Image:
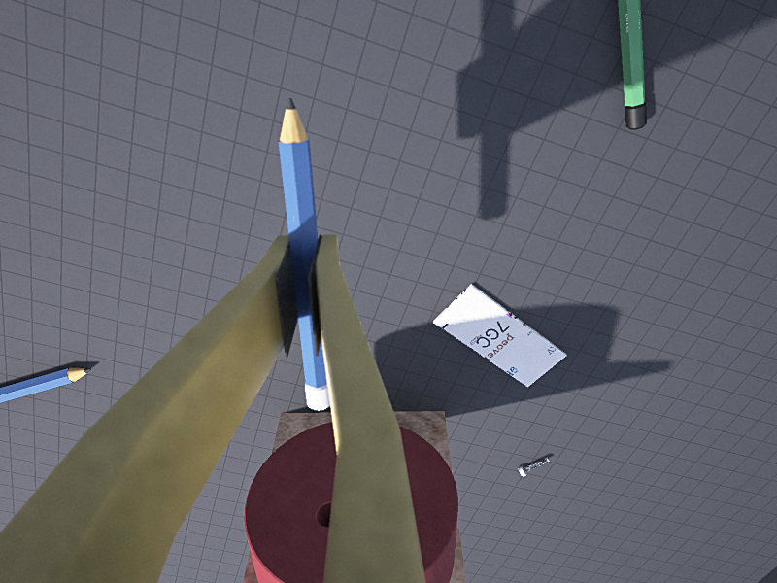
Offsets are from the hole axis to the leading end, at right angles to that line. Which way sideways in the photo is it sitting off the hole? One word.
right
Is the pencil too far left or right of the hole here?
right
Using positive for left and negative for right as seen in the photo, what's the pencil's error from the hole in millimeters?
-0.7 mm
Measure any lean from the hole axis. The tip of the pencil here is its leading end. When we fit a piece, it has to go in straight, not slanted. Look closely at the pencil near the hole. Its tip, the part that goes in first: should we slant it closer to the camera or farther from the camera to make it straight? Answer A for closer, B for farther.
B
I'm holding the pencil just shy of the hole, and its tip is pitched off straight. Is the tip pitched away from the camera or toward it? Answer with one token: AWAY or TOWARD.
TOWARD
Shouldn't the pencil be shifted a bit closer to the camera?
Yes
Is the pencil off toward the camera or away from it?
away
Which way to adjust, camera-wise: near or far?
Near.
